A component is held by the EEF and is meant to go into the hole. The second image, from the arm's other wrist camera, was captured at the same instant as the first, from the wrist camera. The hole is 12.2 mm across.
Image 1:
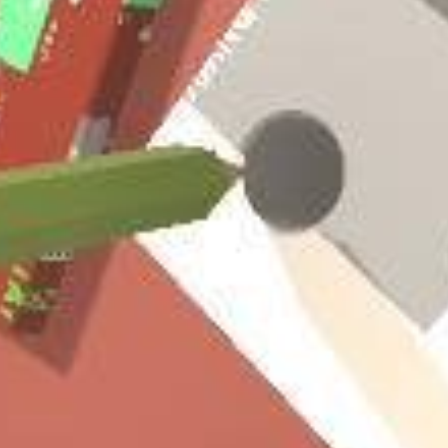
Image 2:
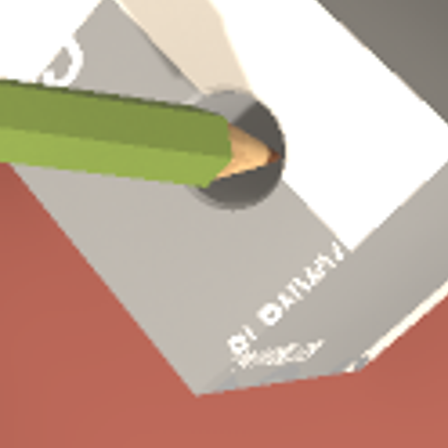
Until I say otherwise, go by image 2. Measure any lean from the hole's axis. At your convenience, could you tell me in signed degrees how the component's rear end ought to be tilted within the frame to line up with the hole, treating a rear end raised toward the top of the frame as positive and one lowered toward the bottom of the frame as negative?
-7°

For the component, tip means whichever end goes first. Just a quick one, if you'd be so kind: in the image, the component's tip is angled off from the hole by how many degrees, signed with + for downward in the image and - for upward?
+7°

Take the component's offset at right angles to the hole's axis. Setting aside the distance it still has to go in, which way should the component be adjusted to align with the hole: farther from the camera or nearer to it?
Farther

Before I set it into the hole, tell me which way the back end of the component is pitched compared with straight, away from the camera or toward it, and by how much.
Away from the camera by 8°

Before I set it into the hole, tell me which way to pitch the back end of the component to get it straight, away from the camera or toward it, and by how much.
Toward the camera by 8°
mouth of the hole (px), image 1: [288, 173]
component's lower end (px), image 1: [240, 171]
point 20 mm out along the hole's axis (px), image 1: [164, 171]
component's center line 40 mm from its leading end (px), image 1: [33, 211]
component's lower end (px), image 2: [276, 156]
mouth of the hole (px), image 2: [226, 147]
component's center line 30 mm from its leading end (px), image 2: [47, 125]
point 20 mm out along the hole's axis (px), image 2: [103, 151]
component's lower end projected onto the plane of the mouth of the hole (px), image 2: [278, 156]
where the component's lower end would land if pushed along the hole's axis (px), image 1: [241, 172]

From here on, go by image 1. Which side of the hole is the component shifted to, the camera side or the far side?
The far side, 5.7 mm.

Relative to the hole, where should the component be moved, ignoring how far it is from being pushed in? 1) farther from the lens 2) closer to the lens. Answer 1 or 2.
2
